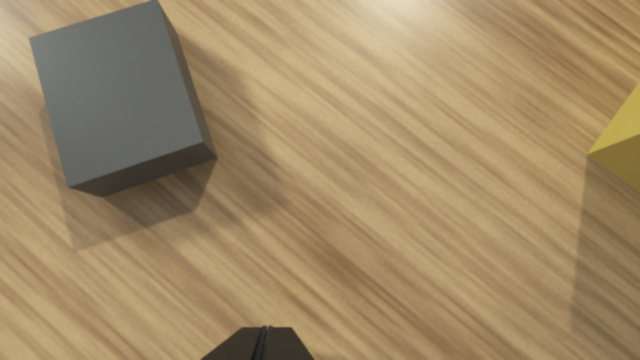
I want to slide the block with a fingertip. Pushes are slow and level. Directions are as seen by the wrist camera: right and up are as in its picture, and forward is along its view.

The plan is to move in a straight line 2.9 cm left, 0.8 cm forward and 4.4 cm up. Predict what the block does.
It slides along with almost no turn.

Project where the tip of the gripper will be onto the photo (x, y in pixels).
(157, 150)

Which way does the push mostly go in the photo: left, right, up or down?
up
